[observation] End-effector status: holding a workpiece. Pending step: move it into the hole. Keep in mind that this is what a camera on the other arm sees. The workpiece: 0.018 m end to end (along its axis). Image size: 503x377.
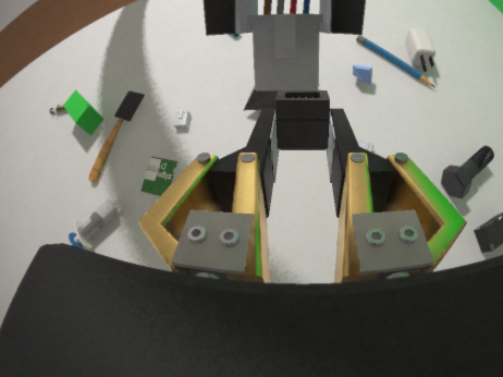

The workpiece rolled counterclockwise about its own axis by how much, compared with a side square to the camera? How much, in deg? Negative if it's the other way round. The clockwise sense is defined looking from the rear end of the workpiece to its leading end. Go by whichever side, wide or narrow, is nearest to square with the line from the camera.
-3
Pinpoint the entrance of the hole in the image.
(302, 94)
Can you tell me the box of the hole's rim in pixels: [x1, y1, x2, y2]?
[284, 92, 320, 97]
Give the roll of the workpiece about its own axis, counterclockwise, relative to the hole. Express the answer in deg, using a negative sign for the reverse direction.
0
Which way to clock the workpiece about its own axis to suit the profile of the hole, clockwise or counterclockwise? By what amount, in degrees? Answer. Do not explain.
0 degrees
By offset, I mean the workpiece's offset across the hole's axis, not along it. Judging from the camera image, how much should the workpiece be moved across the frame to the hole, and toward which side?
4.8 mm toward the right
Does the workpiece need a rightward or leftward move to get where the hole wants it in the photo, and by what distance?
Rightward, 4.8 mm
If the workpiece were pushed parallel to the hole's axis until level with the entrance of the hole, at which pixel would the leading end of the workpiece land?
(288, 144)
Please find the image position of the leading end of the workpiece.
(287, 86)
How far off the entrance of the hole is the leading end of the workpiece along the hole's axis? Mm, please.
16.0 mm
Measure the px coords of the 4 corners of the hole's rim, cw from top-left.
(285, 92), (319, 92), (320, 97), (284, 97)
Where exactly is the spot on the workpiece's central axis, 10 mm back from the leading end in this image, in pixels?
(286, 46)
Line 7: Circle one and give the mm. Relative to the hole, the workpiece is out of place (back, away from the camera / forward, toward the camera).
Forward, toward the camera, 48.6 mm
